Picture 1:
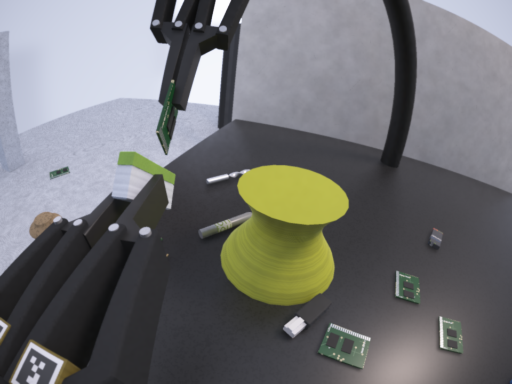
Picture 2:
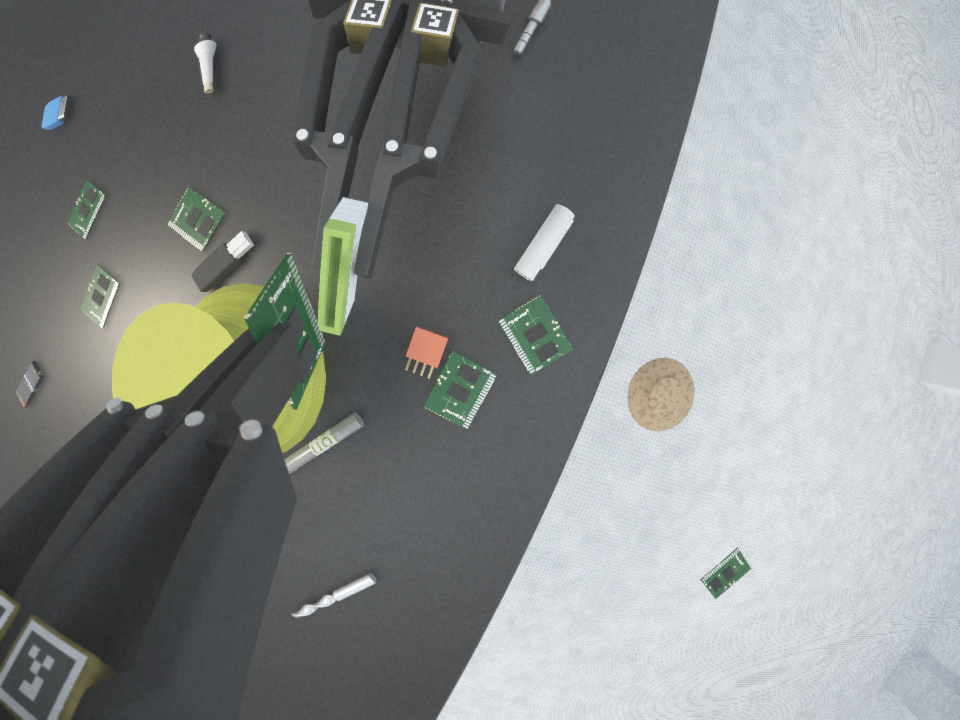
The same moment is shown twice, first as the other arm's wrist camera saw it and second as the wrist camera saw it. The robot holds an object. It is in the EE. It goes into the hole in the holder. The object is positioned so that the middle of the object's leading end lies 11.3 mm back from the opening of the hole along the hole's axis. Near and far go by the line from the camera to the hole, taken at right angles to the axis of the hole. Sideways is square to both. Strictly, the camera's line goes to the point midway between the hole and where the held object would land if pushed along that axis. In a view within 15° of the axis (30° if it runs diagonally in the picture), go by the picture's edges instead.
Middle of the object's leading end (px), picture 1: [162, 145]
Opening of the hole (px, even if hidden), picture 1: [151, 164]
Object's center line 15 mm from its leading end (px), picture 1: [168, 122]
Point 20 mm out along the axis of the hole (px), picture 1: [157, 132]
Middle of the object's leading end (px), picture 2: [307, 300]
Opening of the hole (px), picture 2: [332, 286]
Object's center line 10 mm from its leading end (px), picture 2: [297, 319]
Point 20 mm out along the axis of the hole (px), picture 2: [315, 322]
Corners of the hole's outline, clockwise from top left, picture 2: [331, 237], [341, 239], [333, 329], [324, 327]
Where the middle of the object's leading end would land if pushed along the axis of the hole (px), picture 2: [317, 281]
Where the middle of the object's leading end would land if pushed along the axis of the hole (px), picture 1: [158, 164]
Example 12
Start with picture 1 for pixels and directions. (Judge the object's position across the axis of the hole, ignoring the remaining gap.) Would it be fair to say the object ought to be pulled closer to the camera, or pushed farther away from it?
pushed
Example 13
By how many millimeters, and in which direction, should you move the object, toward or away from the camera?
3.9 mm away from the camera
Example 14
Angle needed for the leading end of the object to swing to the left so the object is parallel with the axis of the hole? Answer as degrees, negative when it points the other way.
-2.6
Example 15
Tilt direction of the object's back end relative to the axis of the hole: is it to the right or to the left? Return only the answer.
Right
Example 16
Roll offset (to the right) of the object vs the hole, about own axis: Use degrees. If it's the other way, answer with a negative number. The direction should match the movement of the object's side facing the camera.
+19.9
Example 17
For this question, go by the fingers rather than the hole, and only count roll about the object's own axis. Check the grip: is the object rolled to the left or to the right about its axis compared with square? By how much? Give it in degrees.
Right, 4.1°
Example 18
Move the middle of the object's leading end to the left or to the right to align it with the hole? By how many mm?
Left, 4.5 mm
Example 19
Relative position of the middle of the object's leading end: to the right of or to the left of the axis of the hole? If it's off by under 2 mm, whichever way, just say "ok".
Right
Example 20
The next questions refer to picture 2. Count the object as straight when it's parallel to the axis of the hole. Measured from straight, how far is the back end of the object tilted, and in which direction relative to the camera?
1.8°, away from the camera
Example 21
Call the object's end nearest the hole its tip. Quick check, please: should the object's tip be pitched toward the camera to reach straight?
No
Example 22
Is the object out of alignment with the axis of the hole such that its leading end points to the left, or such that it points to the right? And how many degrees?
Right, 1.9°
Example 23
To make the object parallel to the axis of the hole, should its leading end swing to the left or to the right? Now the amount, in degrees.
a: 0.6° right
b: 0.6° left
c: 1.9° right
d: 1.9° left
d
